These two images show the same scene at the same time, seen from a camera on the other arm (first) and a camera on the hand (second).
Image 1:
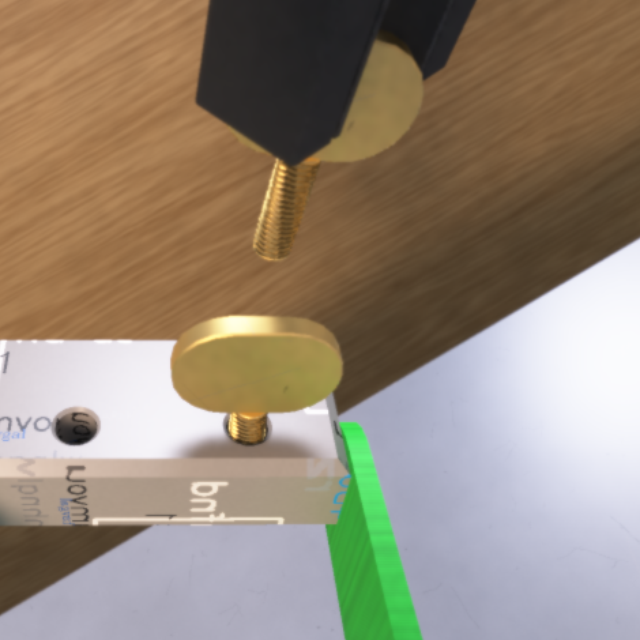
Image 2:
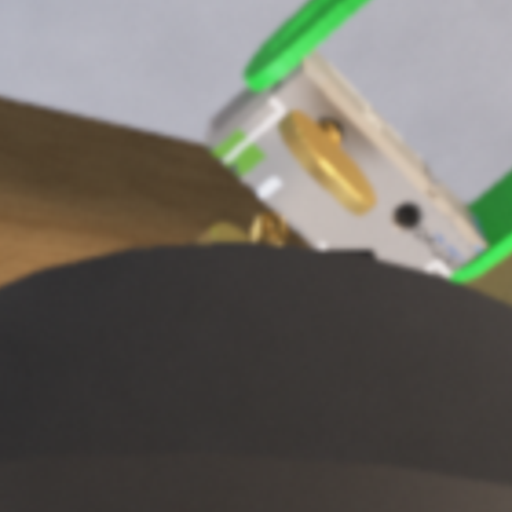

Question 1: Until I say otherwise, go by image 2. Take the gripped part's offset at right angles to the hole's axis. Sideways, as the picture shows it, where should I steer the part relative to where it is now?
Further right
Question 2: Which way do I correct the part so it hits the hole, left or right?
right
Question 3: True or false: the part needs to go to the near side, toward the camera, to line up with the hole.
False
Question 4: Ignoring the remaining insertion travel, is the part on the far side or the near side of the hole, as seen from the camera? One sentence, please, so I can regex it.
It is on the near side.
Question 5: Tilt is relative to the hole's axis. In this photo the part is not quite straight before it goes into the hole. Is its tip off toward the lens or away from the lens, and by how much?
Away from the lens, 8°
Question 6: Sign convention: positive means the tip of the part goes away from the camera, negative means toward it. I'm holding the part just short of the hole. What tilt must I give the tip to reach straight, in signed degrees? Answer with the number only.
-8
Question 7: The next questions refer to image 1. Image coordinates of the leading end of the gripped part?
(270,248)
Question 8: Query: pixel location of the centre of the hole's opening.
(76,425)
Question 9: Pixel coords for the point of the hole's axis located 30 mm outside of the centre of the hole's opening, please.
(63,288)
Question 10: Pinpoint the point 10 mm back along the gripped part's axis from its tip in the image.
(287,197)
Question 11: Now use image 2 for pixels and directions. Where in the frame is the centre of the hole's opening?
(407,217)
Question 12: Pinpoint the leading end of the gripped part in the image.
(271,225)
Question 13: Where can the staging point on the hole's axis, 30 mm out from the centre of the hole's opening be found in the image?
(428,291)
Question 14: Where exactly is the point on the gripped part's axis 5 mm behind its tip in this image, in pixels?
(270,235)
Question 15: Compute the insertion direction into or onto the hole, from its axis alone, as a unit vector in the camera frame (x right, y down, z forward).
[-0.01, -0.41, 0.91]
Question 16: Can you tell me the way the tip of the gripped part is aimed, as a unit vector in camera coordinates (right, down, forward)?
[0.02, -0.29, 0.96]
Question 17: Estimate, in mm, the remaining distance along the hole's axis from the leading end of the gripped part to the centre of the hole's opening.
26.4 mm
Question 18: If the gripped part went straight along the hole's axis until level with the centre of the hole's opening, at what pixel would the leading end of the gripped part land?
(272,165)
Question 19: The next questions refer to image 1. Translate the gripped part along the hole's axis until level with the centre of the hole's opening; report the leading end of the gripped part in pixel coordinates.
(254,365)
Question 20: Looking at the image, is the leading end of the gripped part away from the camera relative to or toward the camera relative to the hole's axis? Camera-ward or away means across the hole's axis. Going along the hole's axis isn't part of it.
Away
